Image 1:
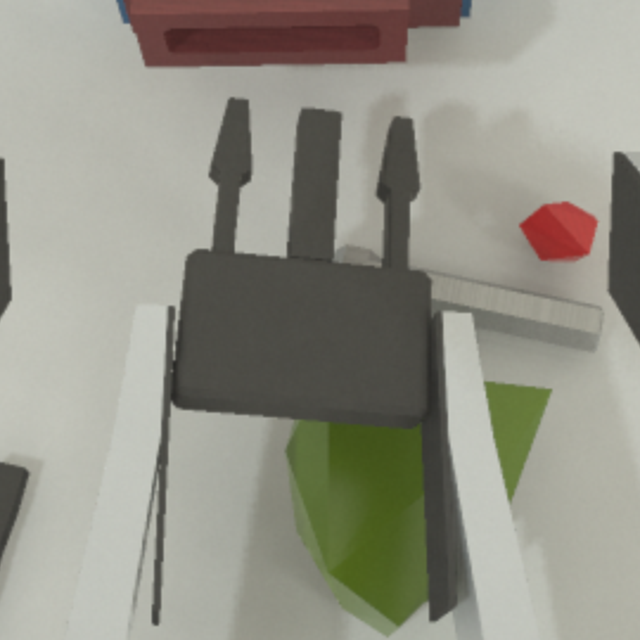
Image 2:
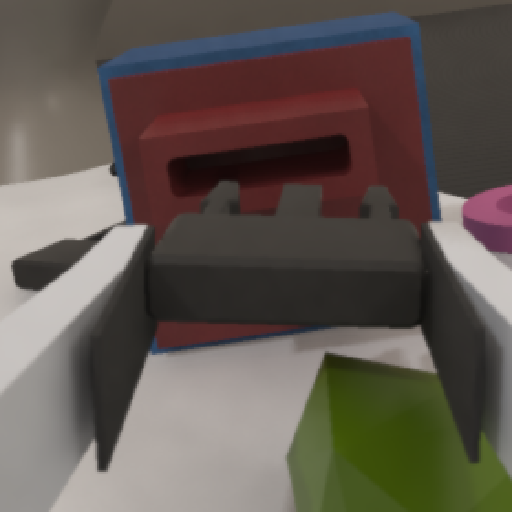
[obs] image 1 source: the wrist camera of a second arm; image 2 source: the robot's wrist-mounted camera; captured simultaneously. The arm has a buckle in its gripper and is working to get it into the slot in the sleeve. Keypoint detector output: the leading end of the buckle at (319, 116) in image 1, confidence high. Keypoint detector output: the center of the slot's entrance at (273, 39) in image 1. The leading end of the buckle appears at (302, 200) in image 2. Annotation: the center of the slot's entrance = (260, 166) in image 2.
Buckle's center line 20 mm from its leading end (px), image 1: (311, 233)
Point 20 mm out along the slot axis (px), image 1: (271, 152)
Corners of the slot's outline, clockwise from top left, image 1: (162, 29), (380, 25), (379, 50), (168, 54)
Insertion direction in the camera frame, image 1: [-0.03, -0.87, 0.49]
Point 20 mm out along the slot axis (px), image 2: (256, 191)
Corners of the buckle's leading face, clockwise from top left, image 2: (219, 181), (386, 186), (385, 220), (219, 215)
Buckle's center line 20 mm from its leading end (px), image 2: (296, 233)
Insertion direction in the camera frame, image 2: [-0.05, -0.21, 0.98]
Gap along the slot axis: 11.5 mm
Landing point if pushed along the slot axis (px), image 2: (301, 185)
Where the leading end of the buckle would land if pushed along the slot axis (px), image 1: (319, 53)
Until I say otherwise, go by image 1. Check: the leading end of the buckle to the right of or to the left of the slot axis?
Right
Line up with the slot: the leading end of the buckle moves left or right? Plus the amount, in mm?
7.4 mm left
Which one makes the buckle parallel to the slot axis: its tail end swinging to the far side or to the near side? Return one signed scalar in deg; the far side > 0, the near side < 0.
0
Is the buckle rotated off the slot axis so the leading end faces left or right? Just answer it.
Right
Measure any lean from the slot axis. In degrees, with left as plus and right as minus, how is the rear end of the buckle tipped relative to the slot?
+4°
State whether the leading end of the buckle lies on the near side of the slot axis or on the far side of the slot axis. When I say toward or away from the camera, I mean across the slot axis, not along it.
Far side
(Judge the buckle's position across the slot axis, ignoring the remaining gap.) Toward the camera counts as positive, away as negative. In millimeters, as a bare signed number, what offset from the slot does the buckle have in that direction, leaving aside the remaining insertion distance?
-4.4
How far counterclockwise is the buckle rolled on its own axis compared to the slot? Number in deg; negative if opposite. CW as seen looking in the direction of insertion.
-9
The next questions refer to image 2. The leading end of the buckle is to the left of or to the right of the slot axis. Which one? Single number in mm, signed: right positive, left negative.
7.8
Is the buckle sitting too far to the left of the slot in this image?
No
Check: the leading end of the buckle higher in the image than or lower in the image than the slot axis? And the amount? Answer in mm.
3.8 mm lower
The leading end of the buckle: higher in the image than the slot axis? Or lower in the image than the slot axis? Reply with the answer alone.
Lower
